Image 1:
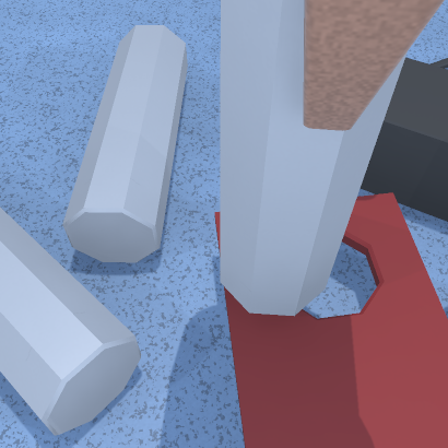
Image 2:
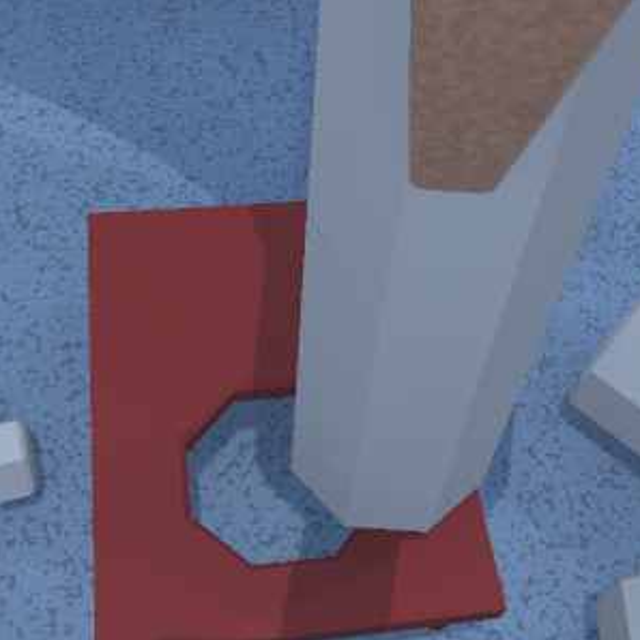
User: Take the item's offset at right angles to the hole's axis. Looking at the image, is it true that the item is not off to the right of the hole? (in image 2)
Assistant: No
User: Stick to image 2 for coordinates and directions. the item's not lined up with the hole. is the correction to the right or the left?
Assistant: to the left
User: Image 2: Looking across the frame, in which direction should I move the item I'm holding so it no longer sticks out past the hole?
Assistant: To the left.
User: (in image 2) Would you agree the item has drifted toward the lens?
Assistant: No
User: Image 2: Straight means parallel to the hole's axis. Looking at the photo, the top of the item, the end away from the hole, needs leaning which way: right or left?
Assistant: right
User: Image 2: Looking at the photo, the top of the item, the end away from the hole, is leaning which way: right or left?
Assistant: left
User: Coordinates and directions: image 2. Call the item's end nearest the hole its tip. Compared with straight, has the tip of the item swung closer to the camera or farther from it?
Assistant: closer
